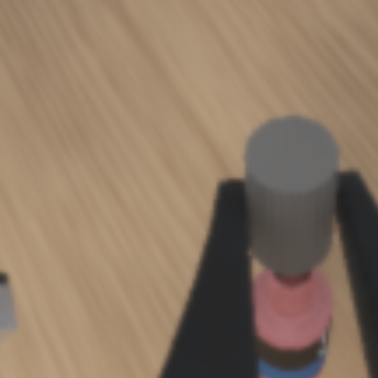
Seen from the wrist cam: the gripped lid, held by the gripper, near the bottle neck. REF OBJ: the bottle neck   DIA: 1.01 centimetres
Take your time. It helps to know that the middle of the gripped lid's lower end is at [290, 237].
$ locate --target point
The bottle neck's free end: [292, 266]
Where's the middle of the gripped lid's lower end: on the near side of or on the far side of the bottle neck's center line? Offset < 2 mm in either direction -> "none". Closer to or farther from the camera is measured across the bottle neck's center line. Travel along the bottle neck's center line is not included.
none

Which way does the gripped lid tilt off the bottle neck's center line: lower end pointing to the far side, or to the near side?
near side

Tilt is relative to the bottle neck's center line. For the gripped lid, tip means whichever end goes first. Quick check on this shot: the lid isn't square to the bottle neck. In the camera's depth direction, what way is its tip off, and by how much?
Toward the camera, 7°
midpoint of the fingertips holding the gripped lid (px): [289, 190]
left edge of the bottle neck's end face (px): [267, 265]
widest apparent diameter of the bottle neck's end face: 50 px
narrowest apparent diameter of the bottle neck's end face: 48 px
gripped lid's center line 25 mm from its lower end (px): [291, 158]
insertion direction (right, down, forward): [-0.02, 0.63, 0.78]
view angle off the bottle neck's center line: 22°
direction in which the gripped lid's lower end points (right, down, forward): [-0.01, 0.71, 0.70]
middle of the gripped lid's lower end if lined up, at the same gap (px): [293, 235]
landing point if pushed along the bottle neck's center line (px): [289, 268]
